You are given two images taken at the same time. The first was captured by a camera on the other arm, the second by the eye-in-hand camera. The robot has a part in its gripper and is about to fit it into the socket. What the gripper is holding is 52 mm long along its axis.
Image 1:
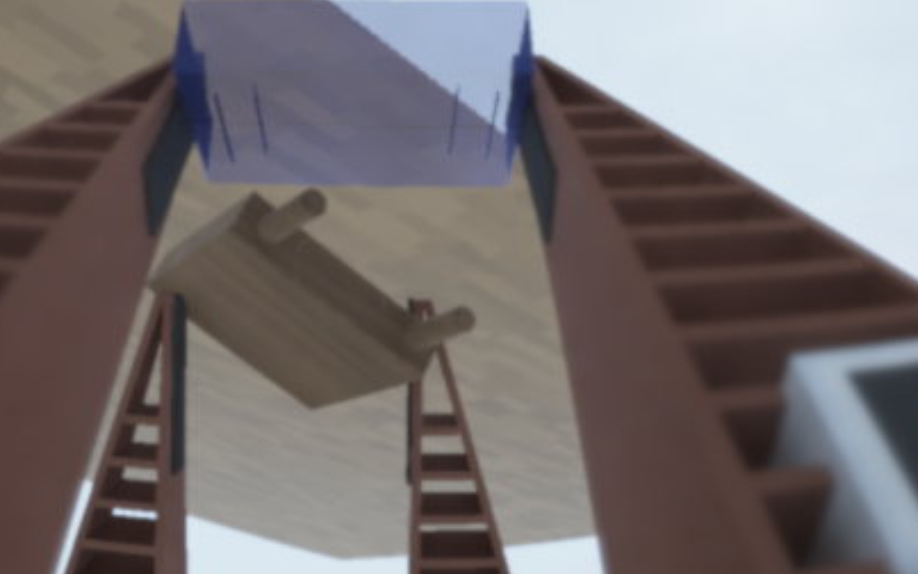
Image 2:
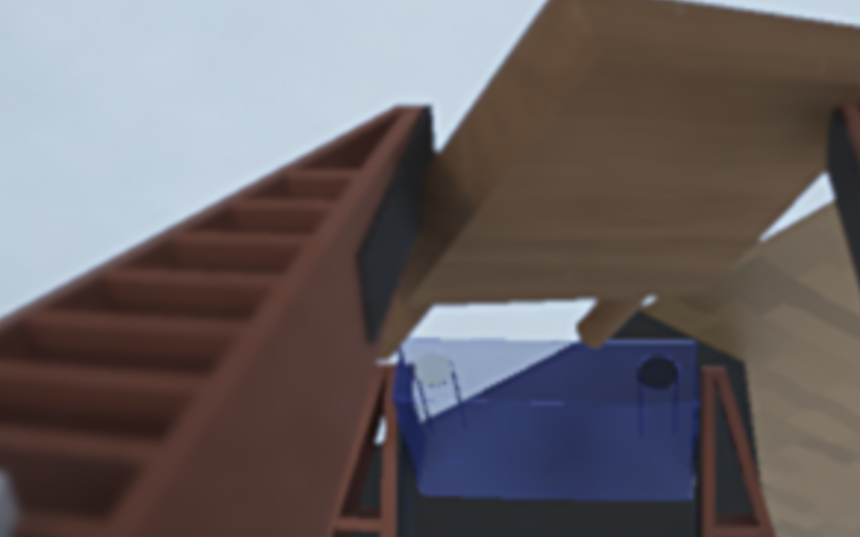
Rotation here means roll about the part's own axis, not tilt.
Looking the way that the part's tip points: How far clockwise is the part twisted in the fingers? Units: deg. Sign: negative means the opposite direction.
-27.1
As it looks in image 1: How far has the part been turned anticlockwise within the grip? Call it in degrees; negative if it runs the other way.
-27.1
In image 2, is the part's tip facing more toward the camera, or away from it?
away
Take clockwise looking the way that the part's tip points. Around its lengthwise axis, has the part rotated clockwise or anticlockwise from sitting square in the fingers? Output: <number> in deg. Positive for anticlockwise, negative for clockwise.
27.1
